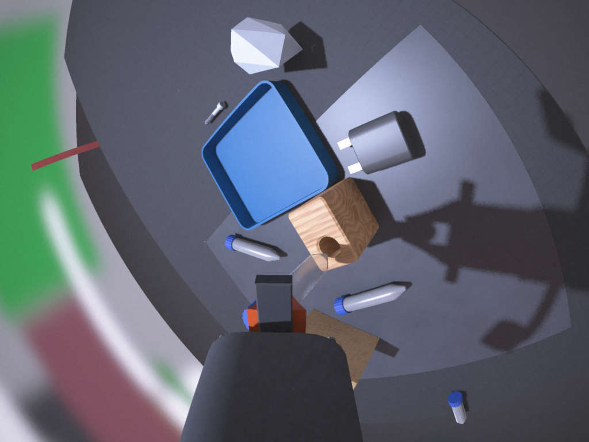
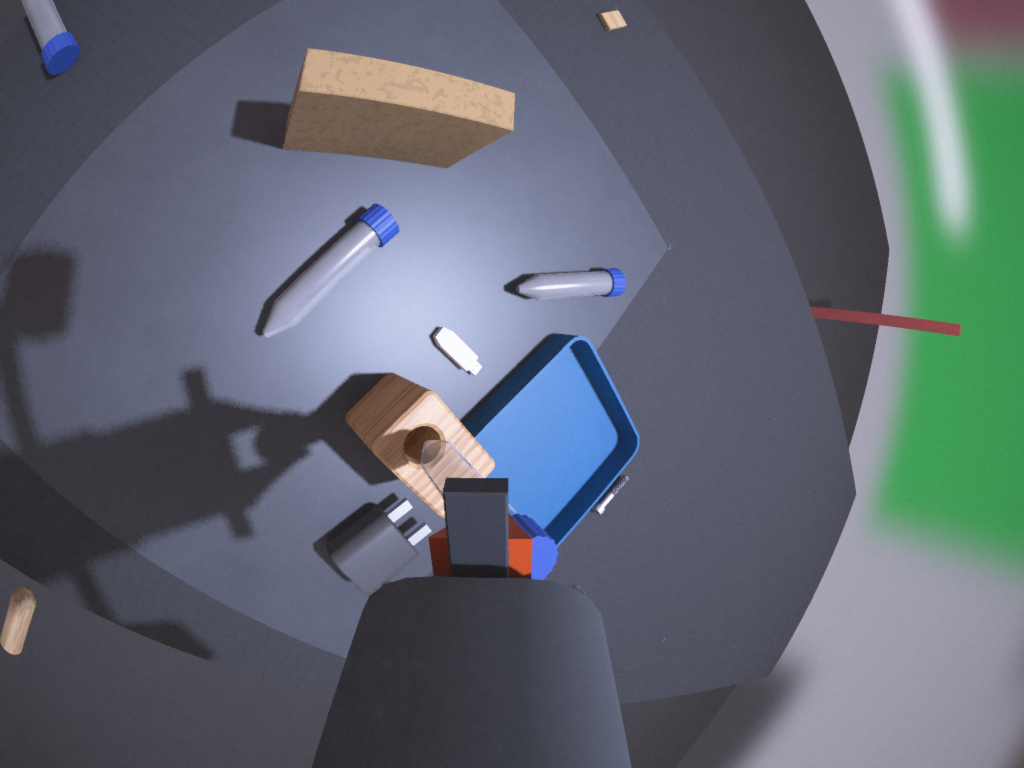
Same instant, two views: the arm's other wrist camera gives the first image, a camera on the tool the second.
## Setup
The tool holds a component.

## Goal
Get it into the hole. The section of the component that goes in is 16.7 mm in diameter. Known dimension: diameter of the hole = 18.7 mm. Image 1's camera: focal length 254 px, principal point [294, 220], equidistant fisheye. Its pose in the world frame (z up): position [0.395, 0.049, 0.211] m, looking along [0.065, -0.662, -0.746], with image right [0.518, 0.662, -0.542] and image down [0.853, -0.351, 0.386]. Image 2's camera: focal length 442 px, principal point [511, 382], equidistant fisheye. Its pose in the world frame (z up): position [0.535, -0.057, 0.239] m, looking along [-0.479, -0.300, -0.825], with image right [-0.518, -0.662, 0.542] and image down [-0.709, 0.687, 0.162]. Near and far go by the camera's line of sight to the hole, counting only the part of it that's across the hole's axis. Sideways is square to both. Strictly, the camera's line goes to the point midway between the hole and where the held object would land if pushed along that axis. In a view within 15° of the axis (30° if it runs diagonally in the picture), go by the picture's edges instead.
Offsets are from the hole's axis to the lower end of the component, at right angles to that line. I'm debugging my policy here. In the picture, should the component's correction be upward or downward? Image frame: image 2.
Downward
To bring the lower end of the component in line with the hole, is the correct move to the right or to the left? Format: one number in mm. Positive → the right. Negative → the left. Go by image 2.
0.4
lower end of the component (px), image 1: [325, 255]
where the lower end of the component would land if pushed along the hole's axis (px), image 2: [422, 440]
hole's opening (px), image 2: [424, 446]
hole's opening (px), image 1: [328, 248]
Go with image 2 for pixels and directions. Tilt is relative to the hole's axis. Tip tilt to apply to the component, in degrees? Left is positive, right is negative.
+4°
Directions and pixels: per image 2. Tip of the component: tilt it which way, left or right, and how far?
4° to the left
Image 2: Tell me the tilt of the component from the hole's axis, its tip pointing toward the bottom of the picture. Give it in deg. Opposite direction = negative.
-7
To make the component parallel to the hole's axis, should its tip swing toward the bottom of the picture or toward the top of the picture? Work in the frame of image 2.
down
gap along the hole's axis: 6.2 mm
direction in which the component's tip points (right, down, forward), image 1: [0.48, -0.29, 0.83]
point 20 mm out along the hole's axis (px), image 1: [316, 261]
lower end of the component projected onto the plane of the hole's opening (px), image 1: [328, 251]
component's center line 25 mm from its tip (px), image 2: [448, 469]
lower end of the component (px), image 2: [428, 444]
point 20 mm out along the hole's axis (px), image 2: [441, 460]
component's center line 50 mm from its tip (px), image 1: [293, 289]
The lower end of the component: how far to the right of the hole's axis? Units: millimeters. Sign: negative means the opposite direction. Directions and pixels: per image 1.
1.9
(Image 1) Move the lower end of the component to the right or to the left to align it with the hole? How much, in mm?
left, 1.9 mm
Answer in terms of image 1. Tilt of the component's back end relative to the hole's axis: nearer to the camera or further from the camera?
nearer
